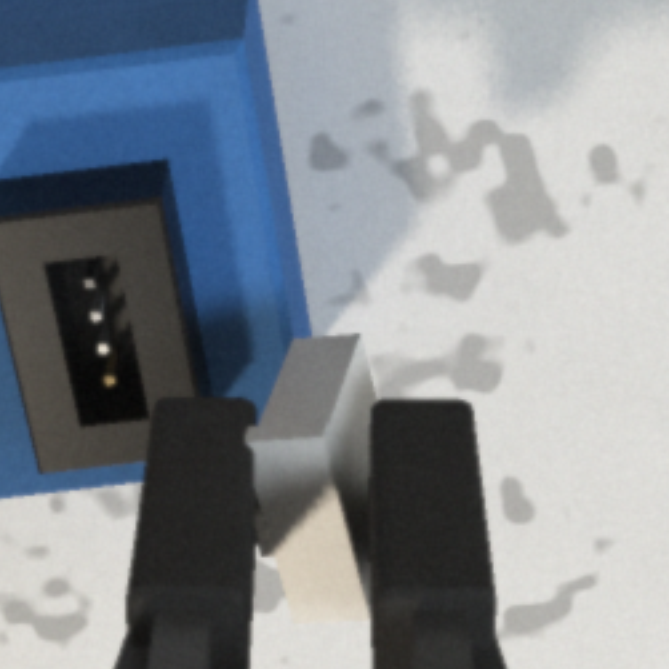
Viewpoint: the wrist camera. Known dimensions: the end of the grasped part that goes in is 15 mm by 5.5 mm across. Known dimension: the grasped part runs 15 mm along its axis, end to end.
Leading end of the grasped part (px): [348, 413]
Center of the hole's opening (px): [97, 342]
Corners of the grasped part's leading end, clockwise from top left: [294, 336], [361, 331], [400, 488], [335, 492]
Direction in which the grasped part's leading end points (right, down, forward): [0.18, -0.45, 0.88]
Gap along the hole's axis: 1.4 mm
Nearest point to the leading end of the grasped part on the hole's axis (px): [95, 351]
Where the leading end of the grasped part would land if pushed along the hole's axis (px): [347, 404]
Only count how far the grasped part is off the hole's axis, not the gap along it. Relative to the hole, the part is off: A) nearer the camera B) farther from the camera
B
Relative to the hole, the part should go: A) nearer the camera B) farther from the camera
A
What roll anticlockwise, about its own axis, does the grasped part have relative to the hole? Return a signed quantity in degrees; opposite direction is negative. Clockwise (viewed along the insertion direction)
5
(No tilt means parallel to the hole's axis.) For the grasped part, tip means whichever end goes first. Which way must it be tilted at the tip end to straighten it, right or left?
left
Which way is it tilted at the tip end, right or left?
right
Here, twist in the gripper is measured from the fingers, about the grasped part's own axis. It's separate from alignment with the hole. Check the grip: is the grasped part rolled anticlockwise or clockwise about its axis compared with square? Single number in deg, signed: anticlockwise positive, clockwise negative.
13
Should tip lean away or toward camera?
away
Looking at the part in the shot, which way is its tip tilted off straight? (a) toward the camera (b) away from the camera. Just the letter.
a
